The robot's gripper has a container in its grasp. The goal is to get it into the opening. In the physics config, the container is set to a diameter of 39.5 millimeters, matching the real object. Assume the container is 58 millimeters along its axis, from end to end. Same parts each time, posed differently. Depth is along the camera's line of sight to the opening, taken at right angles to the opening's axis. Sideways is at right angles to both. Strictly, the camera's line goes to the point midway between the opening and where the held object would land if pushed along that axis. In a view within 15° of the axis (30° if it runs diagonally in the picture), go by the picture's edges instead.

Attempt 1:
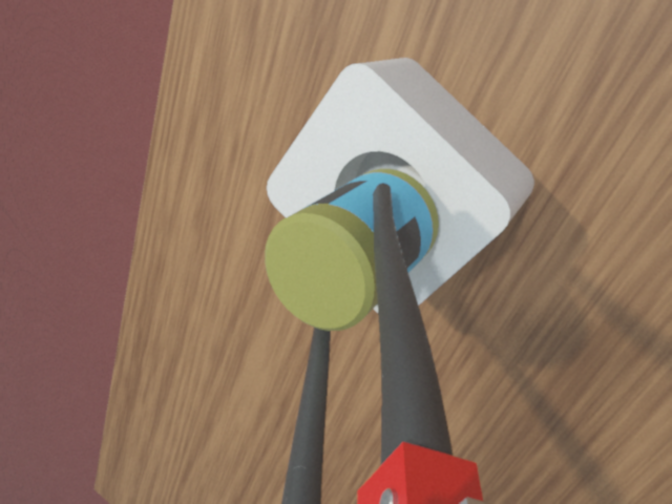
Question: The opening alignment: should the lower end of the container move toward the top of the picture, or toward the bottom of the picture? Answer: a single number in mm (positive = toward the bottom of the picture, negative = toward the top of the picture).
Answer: -4.1
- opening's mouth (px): (380, 203)
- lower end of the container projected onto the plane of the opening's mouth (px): (393, 215)
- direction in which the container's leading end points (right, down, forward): [0.50, -0.37, 0.79]

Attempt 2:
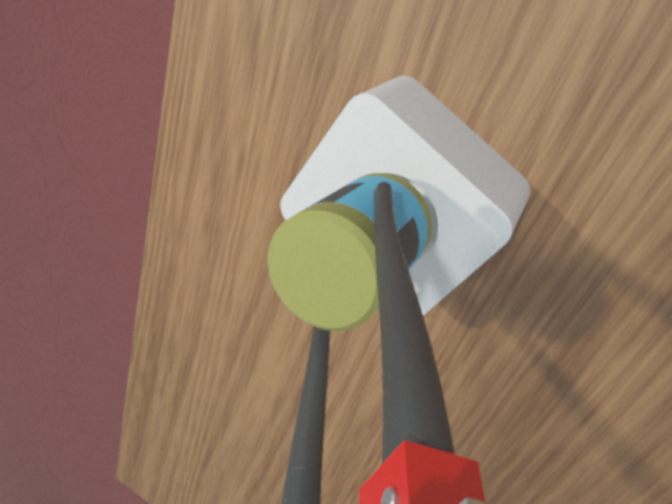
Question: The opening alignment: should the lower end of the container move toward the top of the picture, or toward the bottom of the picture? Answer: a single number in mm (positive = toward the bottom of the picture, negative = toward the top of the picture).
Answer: 6.2
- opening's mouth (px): (390, 220)
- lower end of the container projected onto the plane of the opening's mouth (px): (397, 207)
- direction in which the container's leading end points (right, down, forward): [0.41, -0.33, 0.85]

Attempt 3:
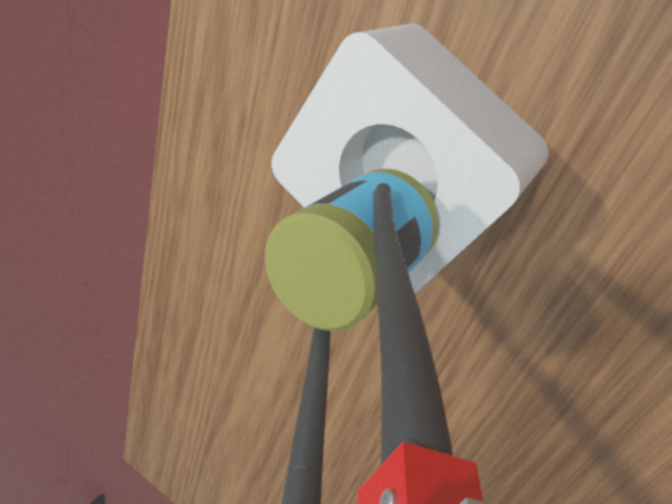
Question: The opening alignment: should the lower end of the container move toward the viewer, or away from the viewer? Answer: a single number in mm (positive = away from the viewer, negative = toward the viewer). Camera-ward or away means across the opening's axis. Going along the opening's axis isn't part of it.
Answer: -7.3
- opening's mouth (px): (385, 178)
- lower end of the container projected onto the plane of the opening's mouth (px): (392, 216)
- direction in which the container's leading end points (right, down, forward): [0.50, -0.37, 0.79]

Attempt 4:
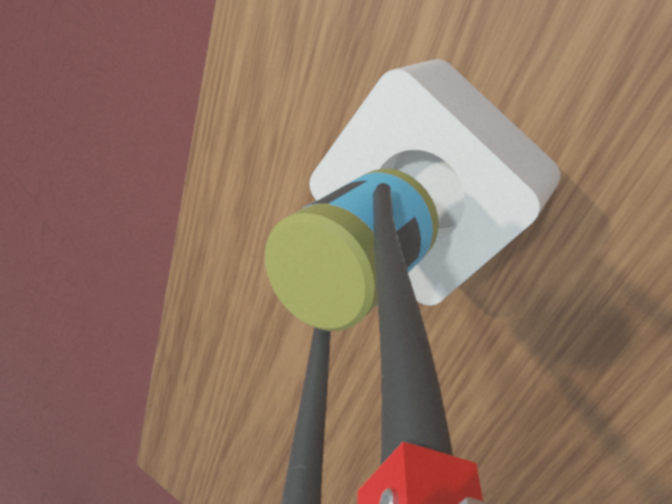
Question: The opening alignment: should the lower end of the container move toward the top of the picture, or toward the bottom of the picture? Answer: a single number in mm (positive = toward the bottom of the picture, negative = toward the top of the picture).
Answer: 0.0
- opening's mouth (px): (417, 197)
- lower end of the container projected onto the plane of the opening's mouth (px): (417, 197)
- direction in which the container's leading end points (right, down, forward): [0.50, -0.37, 0.79]

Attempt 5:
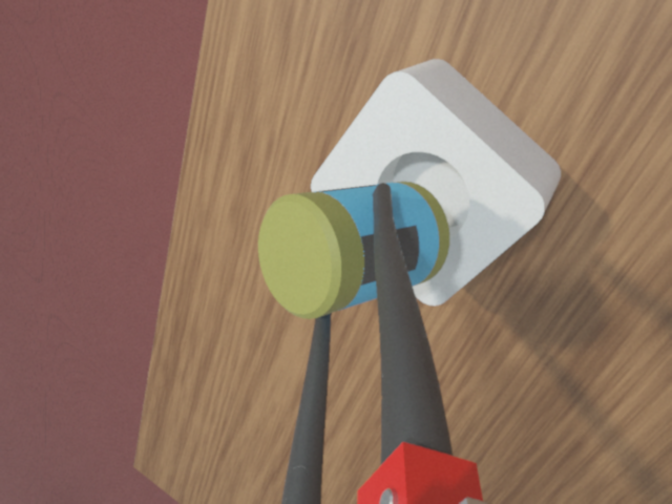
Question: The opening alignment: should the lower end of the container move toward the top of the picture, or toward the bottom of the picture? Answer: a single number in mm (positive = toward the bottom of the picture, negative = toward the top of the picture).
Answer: -2.8
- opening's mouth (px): (420, 199)
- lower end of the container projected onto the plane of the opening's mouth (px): (433, 208)
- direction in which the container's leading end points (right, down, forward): [0.72, -0.16, 0.68]

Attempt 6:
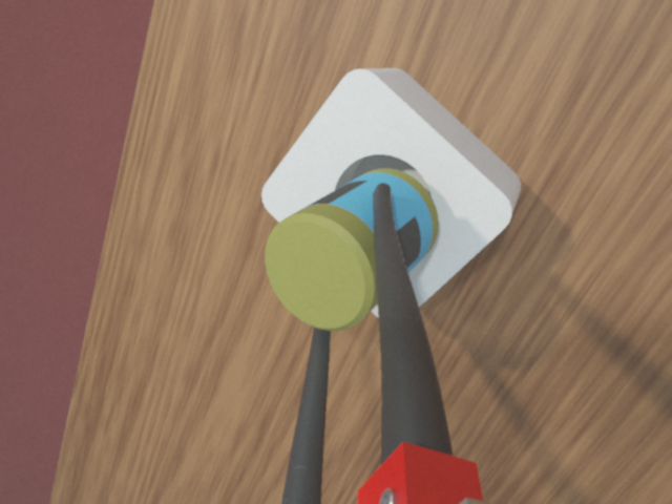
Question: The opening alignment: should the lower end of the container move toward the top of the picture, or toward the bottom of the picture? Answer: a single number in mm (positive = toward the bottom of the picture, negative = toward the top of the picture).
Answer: -2.5
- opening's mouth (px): (381, 206)
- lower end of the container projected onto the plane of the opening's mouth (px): (395, 214)
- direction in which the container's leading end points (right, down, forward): [0.50, -0.37, 0.79]
